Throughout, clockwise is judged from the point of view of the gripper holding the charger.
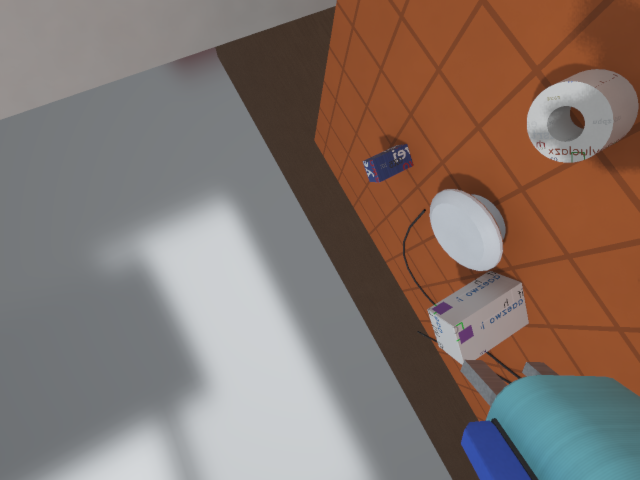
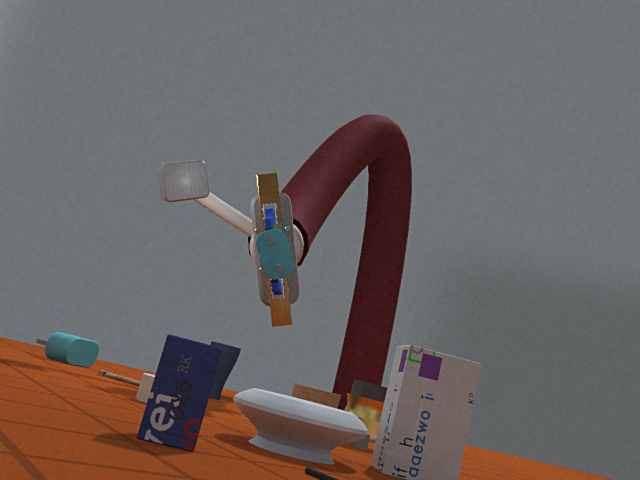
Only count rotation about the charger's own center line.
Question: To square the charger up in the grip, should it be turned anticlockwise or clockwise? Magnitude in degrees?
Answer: 10 degrees anticlockwise

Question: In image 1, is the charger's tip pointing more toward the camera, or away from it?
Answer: away

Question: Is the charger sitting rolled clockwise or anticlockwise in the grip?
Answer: clockwise
